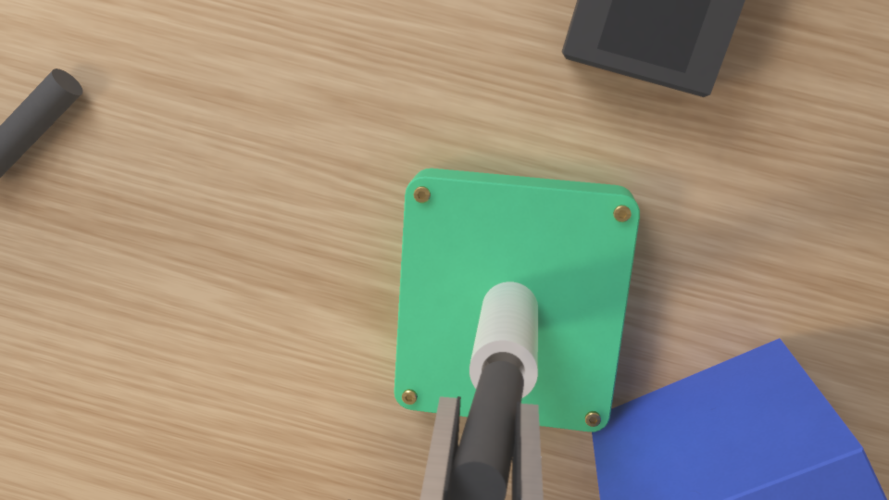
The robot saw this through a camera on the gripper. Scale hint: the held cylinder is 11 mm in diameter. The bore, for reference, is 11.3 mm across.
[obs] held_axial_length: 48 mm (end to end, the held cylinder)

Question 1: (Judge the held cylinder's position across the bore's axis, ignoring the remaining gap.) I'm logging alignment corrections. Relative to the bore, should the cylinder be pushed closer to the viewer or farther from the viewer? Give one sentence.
It should be pushed farther from the viewer.
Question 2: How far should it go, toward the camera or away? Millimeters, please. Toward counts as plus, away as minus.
-2.4 mm
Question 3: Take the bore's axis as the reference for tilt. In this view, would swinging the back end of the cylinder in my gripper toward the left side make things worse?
Yes
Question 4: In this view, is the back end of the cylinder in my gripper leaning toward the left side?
Yes
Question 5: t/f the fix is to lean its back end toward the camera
false
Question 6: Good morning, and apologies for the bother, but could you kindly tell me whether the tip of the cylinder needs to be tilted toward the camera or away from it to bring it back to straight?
Toward
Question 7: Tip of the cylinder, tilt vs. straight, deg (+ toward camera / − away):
-2.2°
